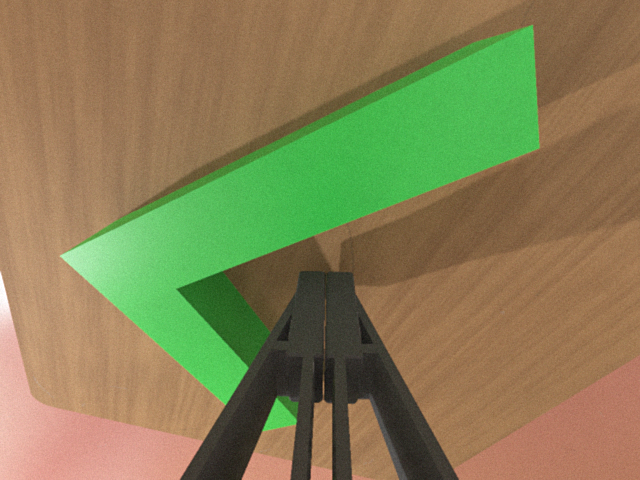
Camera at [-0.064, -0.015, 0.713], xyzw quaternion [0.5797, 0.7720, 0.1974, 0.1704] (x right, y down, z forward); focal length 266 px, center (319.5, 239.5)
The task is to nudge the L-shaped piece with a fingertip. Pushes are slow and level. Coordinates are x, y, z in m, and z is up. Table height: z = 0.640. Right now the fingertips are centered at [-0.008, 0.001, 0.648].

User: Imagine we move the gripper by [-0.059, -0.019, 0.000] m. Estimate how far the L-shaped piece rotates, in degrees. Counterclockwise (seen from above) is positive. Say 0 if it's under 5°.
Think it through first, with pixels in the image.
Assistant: The push goes from [325, 293] to [319, 62].
In the image, it goes mostly up.
The center of mass is at [253, 272]. Projected to the push's height, it's at [255, 267].
The push's line passes right of the center of mass.
Pushing up, right of the center of mass, turns it counterclockwise.
Answer: 23
